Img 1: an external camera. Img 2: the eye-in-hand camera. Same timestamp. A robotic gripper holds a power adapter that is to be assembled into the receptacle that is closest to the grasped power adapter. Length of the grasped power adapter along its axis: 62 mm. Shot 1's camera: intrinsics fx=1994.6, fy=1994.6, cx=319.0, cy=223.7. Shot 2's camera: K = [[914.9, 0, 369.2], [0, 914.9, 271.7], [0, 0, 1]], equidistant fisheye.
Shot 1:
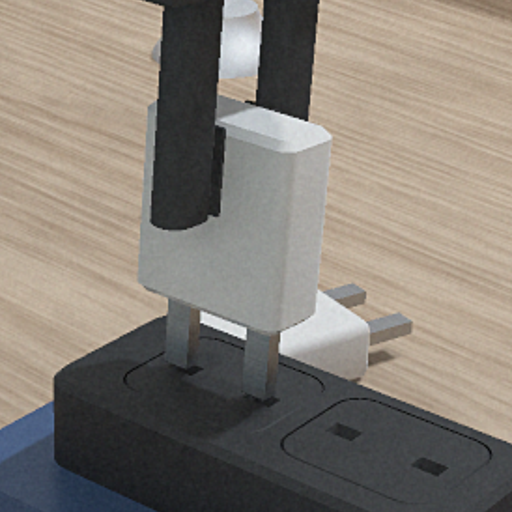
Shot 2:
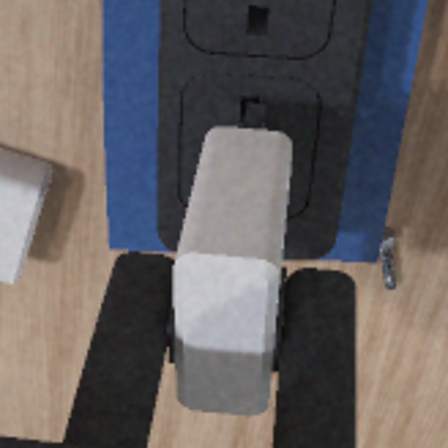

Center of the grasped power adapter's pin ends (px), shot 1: (218, 379)
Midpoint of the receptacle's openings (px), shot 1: (223, 382)
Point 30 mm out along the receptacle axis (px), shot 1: (227, 261)
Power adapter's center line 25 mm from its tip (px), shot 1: (226, 276)
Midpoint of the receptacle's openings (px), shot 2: (247, 150)
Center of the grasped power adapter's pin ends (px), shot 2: (253, 155)
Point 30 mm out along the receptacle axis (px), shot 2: (244, 231)
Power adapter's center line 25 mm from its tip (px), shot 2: (242, 220)
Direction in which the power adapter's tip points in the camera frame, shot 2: [-0.01, -0.65, 0.76]
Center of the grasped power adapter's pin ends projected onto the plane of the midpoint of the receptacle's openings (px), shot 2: (253, 152)
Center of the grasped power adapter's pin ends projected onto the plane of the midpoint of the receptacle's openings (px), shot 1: (218, 384)

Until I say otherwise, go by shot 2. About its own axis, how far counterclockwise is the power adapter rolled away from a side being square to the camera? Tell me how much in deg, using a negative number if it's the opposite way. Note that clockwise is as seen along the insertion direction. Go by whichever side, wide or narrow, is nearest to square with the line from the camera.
5

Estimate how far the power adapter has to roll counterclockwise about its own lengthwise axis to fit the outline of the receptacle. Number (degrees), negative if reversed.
-1

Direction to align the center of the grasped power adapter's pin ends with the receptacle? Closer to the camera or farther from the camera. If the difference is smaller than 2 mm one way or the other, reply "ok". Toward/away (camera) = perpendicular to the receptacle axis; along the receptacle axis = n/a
ok

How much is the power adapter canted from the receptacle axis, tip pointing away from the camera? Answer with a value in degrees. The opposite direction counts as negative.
0

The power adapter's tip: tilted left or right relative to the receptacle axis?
Right

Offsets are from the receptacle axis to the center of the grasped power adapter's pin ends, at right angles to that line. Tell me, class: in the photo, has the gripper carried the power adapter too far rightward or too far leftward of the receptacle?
It has carried it too far rightward.

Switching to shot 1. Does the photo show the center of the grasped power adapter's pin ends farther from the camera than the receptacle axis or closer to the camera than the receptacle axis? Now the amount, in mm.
0.9 mm closer
